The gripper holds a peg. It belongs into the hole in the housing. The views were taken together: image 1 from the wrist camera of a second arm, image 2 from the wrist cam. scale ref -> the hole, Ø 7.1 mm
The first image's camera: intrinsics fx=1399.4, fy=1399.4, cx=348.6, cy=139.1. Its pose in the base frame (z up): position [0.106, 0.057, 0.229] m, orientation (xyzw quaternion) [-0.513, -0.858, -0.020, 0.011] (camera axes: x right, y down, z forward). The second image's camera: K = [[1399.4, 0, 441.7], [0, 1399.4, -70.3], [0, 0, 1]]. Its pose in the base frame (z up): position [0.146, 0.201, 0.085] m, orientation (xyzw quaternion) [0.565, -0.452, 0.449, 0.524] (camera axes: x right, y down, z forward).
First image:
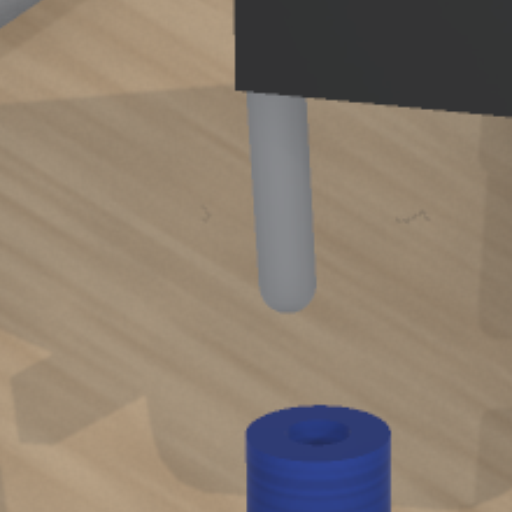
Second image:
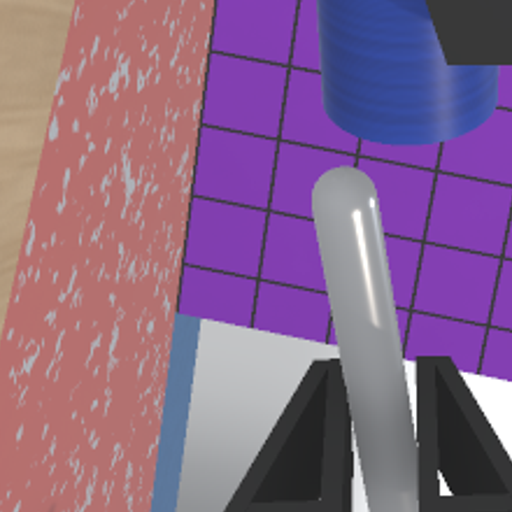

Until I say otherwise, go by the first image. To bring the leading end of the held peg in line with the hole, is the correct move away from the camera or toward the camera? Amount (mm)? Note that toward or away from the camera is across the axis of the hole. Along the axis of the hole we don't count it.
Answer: 7.5 mm toward
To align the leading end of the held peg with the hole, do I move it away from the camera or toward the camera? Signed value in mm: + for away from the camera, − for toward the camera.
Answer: -7.5
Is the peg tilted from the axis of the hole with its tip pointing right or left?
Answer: right
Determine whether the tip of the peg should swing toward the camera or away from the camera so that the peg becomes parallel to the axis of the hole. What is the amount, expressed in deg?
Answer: 5° toward
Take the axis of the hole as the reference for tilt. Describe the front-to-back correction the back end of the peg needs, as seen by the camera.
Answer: Leaning away from the camera
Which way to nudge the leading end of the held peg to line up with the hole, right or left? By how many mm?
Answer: 3.1 mm right
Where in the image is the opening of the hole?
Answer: [318, 432]
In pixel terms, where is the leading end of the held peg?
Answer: [289, 310]
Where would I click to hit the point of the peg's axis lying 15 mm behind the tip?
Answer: [281, 182]
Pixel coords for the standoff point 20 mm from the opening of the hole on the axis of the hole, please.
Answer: [317, 252]
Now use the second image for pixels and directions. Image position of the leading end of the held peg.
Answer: [339, 174]
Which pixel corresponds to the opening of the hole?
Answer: [410, 95]
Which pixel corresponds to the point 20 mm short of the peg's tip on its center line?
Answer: [367, 331]
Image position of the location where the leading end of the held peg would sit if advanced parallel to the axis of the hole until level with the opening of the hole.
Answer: [334, 72]
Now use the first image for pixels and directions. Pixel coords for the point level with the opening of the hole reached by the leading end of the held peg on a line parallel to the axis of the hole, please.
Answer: [290, 406]
